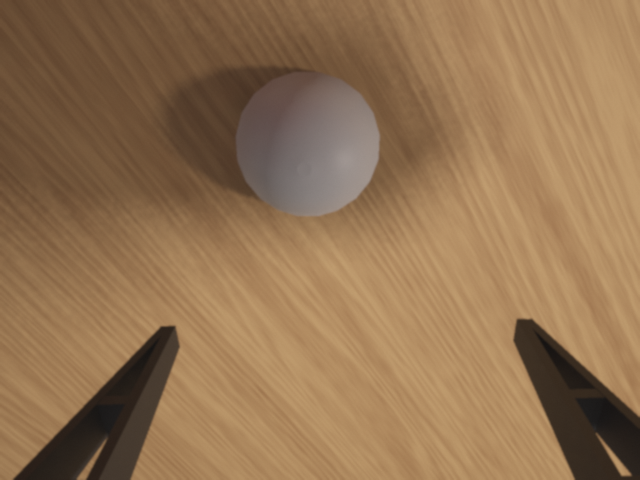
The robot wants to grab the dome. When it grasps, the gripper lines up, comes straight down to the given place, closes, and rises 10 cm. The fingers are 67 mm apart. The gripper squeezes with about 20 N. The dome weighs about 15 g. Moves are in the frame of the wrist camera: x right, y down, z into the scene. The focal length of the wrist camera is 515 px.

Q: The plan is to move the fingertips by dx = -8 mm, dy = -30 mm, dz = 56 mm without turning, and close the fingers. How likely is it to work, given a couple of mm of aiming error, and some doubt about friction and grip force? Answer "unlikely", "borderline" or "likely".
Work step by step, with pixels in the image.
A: Open fingertips: (201, 205) and (419, 199)
Their height above the table: 16 mm
Way in: clear.
The fingers overlap it by 5 mm from their tips.
They meet a corner or a slope.
That's too steep for friction to hold.
Answer: unlikely

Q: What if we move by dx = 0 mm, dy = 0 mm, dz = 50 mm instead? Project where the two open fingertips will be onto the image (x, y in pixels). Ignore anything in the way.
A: (224, 304) and (450, 300)

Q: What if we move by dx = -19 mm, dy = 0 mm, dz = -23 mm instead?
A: (18, 363) and (449, 356)

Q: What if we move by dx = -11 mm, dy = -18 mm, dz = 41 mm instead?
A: (177, 244) and (417, 237)
